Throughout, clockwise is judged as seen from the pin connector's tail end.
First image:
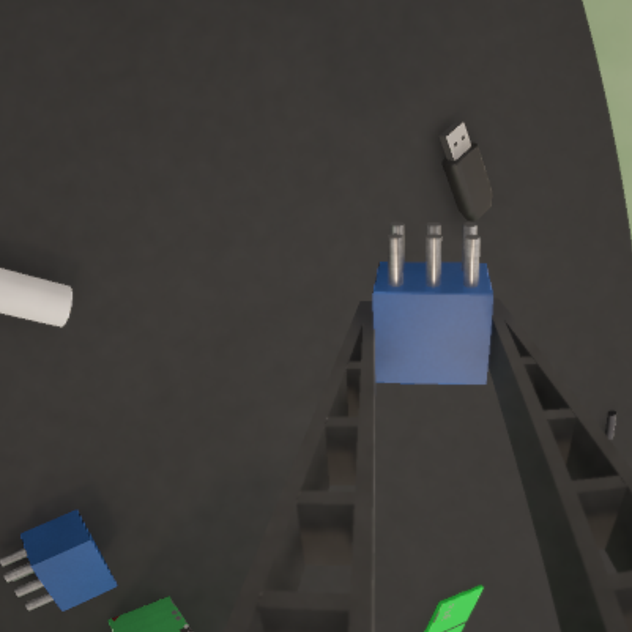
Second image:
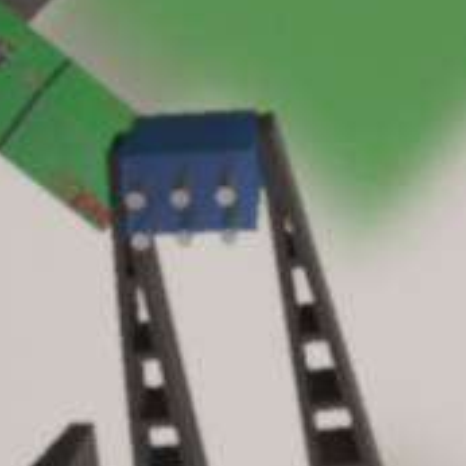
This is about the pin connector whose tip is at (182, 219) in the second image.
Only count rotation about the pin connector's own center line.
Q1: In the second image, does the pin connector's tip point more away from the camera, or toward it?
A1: toward

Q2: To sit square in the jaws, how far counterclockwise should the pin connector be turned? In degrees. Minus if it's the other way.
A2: -5

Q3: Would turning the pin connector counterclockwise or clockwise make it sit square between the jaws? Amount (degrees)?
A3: 5 deg clockwise
